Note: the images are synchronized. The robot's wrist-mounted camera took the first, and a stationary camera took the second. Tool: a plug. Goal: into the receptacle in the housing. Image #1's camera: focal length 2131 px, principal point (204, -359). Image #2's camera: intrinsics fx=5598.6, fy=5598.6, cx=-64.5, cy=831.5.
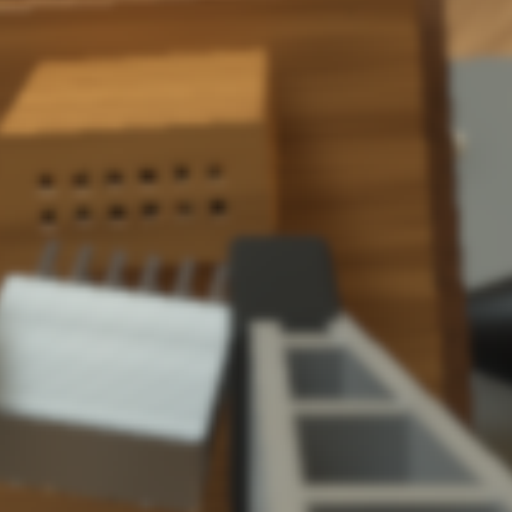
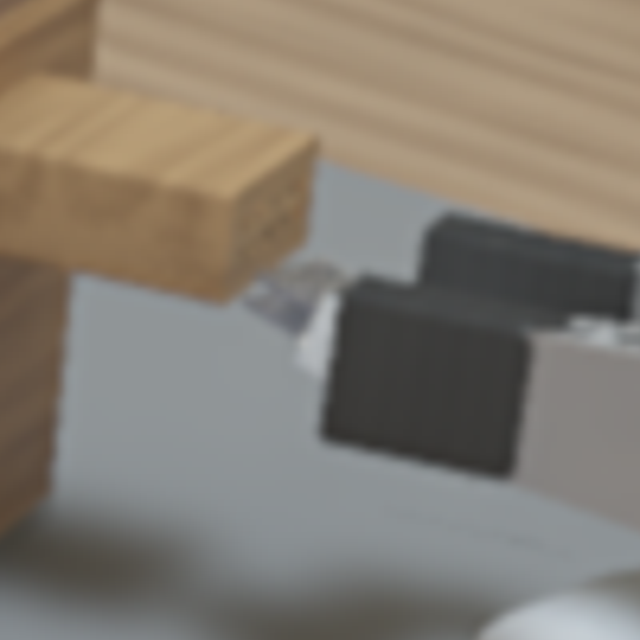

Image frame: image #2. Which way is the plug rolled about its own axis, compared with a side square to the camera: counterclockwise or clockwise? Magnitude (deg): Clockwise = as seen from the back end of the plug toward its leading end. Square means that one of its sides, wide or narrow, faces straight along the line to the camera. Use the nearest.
counterclockwise, 17°
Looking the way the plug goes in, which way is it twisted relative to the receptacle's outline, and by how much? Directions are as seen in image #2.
Clockwise, 9°
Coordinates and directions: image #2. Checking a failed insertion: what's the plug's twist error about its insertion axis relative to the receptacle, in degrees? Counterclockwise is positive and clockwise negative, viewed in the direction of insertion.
-9°
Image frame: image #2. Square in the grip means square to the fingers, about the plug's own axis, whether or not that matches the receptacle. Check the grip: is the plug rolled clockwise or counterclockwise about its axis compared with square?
clockwise
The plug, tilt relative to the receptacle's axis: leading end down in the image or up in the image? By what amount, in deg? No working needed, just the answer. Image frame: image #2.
up, 18°
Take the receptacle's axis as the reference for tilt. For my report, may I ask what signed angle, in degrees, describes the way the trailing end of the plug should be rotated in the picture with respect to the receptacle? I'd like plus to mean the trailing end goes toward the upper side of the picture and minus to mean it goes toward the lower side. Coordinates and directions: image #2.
+18°
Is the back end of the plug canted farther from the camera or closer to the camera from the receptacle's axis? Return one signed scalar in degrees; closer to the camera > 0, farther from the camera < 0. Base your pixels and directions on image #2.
2
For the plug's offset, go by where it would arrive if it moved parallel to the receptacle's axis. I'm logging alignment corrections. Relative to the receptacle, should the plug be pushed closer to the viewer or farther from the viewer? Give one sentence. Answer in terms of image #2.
It should be pushed closer to the viewer.
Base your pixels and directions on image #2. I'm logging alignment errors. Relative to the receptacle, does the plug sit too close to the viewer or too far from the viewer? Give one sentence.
It sits too far from the viewer.
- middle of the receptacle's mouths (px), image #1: (132, 196)
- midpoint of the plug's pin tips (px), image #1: (137, 271)
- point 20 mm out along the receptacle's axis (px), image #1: (108, 275)
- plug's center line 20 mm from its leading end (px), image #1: (80, 444)
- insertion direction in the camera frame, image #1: [0.04, 0.00, 1.00]
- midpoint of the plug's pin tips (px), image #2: (281, 279)
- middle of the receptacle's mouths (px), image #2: (271, 219)
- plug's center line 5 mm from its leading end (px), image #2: (327, 308)
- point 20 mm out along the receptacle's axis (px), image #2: (487, 268)
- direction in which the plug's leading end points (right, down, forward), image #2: [-0.79, -0.53, 0.32]
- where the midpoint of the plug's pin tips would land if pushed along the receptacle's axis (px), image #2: (265, 276)
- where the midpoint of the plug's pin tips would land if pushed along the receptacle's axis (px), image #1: (138, 265)
